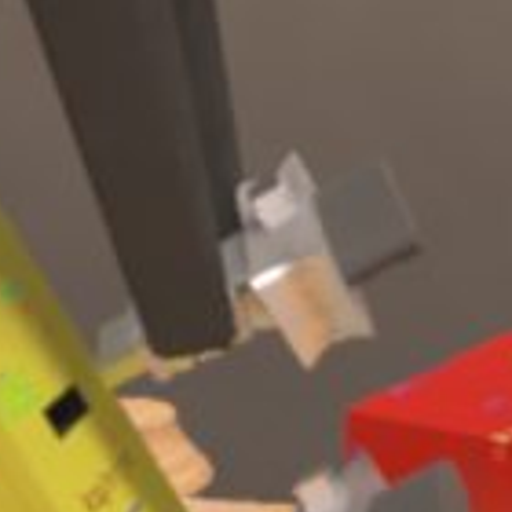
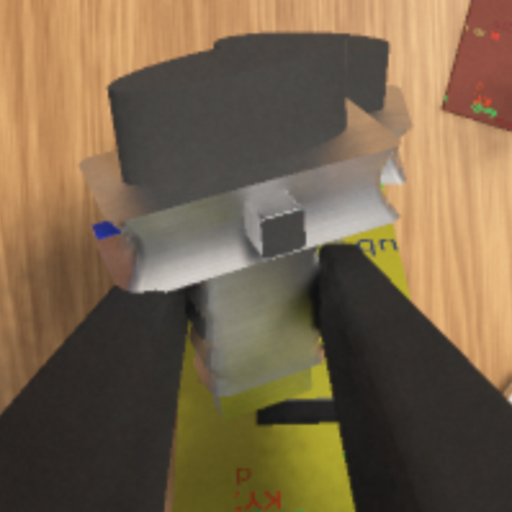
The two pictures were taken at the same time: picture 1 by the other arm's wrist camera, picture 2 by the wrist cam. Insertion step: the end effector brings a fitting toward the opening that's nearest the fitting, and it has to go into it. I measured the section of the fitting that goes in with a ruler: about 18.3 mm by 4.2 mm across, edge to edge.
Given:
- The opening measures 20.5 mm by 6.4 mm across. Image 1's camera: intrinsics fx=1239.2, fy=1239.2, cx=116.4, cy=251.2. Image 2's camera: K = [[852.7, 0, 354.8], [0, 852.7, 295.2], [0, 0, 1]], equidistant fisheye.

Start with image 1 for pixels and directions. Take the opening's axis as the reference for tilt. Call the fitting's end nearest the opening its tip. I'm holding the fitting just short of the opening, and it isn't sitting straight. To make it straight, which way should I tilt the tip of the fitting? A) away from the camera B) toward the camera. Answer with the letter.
A
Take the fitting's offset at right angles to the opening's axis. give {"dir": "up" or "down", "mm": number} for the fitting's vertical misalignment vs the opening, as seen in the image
{"dir": "up", "mm": 5.5}
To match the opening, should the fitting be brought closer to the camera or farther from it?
Closer
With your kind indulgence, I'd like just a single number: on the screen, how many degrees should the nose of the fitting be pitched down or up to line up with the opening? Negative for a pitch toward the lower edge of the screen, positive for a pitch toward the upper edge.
-3°
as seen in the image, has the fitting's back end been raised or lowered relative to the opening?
it's been lowered.
